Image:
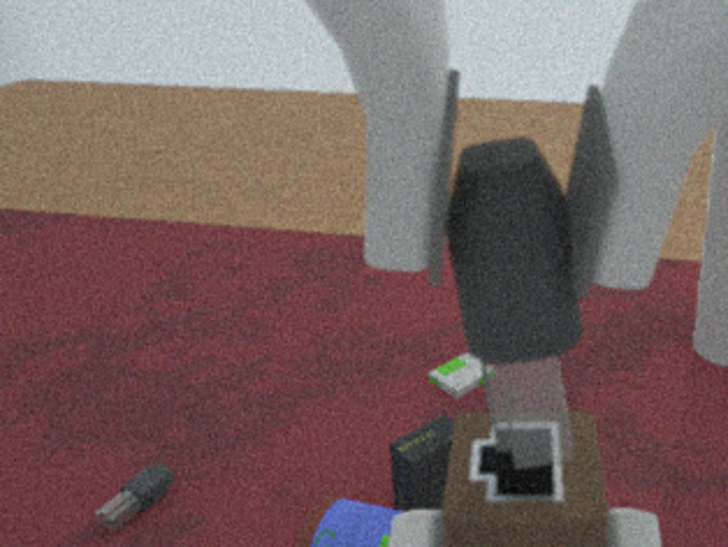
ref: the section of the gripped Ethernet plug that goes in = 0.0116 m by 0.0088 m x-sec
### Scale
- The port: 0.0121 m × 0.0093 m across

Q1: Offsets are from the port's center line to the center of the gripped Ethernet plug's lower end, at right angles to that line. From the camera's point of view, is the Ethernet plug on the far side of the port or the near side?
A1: The near side

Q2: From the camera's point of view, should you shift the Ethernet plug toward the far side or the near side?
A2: The far side

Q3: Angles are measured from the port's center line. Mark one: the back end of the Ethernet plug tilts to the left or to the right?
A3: left

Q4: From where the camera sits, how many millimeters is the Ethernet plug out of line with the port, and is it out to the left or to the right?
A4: 2.1 mm, to the right

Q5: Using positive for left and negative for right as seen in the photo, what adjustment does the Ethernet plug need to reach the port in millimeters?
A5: +2.1 mm
